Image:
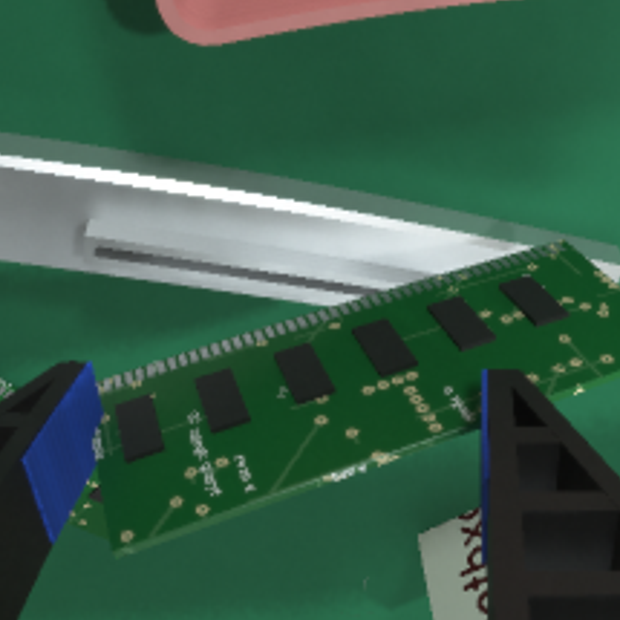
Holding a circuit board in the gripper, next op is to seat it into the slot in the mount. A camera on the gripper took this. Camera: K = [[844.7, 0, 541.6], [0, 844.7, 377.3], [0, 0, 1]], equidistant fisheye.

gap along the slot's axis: 12.7 mm

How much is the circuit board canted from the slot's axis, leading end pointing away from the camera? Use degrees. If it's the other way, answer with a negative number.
11
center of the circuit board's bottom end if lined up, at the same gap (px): (340, 332)

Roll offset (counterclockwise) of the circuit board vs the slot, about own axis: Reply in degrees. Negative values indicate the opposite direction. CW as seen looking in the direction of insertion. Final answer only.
21

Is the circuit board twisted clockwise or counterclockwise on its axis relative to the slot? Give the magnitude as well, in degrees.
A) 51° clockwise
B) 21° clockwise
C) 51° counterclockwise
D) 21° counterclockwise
D
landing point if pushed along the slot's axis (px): (333, 263)
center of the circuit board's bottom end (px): (337, 308)

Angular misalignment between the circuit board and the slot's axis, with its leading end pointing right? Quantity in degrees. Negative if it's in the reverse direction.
-15
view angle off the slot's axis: 41°
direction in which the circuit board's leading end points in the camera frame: [-0.49, -0.55, 0.68]

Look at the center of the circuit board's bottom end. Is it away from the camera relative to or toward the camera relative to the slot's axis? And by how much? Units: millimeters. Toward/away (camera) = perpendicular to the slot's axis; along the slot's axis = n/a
toward, 6.2 mm
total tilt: 18°
